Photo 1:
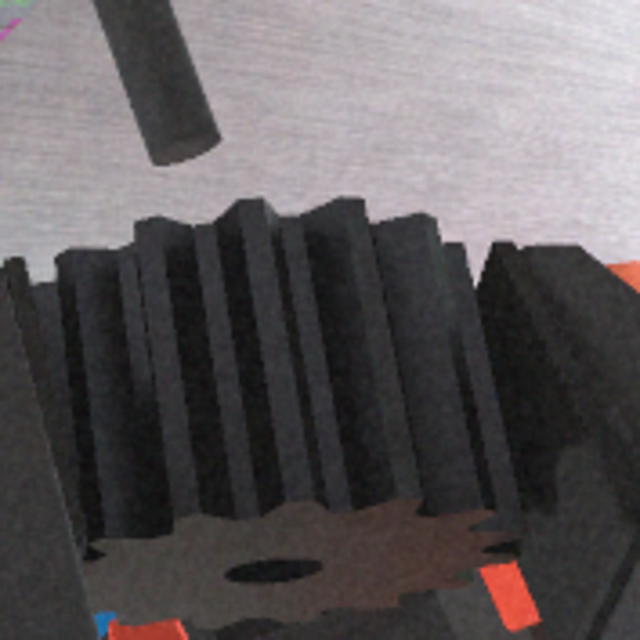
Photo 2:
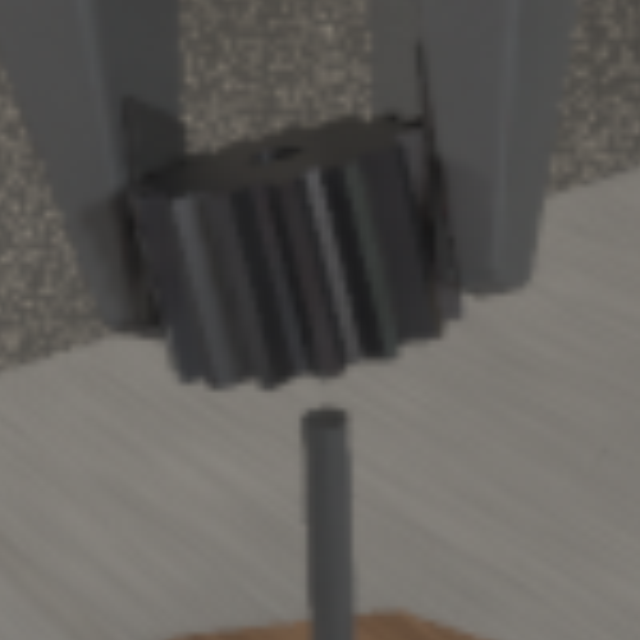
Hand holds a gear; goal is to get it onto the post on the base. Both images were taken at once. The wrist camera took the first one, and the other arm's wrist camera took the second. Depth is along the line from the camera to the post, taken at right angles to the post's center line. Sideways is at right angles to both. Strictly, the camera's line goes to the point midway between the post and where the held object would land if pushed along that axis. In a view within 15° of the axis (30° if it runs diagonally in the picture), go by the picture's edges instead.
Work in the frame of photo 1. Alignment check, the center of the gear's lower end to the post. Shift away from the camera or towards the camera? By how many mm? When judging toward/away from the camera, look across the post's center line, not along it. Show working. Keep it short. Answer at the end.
Photo 1: leading end at (230, 296), post at (186, 150)
Photo 2: leading end at (318, 337), post at (325, 418)
Let g be the gap along the axis, d the offset away from photo 1's camera, and s the offset to the right in photo 1
s ≈ -0.7 mm
In photo 1 it looks 11.6 mm out along the axis: 0.96 g + 0.29 d = 11.6
In photo 2 it looks 9.2 mm out along the axis: 0.89 g - 0.46 d + 0.04 s = 9.2
Solving: g = 11.5 mm, d = 2.1 mm
Answer: 2.1 mm towards

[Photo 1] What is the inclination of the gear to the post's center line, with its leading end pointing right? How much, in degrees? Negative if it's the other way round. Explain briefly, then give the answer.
Leading end at (230, 296)
20 mm back along its center line: (270, 551)
If it were straight, that would be at (323, 548)
The difference has a component of 49.7 px left
At about 14.27 px/mm, that's 49.7 / 14.27 = 3.5 mm
Its rear end leans asin(3.5 / 20) = 10° that way, so its leading end points right
Answer: 10

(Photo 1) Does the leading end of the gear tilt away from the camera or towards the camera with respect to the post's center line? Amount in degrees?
10° away
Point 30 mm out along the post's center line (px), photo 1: (324, 523)
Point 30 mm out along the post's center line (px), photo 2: (317, 177)
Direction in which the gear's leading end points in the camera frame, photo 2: [0.24, 0.95, 0.22]
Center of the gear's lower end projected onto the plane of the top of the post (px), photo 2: (321, 427)
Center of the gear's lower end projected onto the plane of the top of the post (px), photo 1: (180, 161)

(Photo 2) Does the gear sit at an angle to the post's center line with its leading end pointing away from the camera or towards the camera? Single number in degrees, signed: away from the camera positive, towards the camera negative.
-10
